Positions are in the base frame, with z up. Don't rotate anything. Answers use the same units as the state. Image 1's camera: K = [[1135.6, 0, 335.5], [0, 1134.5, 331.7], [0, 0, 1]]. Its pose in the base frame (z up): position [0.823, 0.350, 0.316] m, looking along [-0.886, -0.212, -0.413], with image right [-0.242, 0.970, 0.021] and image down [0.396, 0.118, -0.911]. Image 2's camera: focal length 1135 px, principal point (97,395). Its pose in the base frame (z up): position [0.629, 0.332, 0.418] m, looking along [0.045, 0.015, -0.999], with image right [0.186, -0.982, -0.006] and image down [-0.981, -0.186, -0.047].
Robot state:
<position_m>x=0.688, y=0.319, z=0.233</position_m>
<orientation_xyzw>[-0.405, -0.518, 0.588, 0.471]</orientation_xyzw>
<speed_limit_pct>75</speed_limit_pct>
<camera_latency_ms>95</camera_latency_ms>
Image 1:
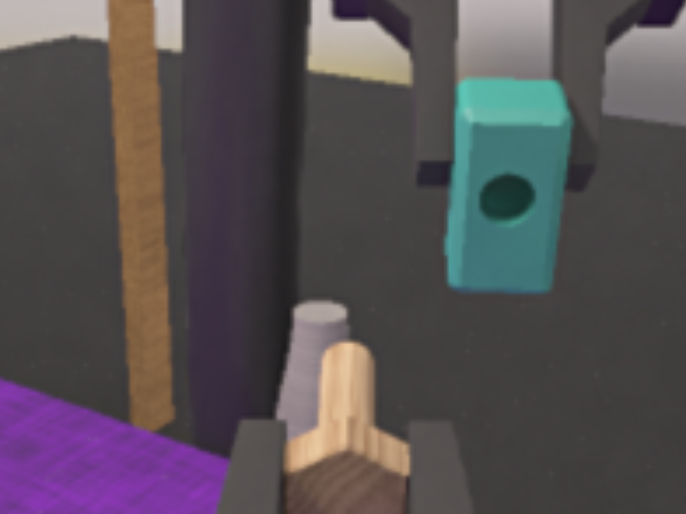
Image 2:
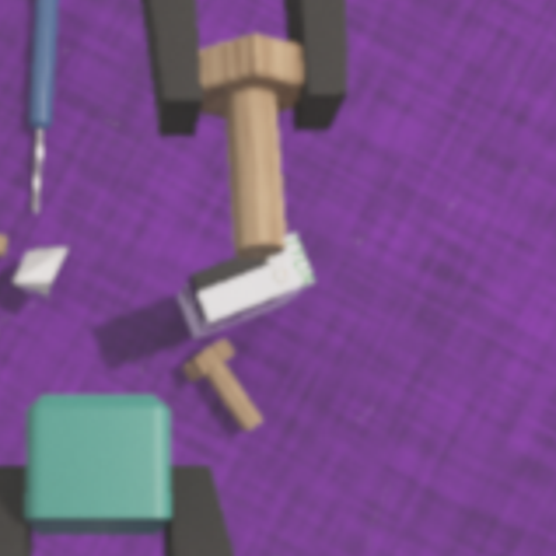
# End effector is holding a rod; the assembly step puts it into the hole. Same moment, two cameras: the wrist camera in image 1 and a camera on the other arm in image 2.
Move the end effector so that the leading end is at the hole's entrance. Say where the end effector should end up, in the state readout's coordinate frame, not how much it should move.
x=0.657, y=0.339, z=0.253
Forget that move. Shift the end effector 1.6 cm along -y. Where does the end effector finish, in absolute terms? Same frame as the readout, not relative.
x=0.688, y=0.303, z=0.233
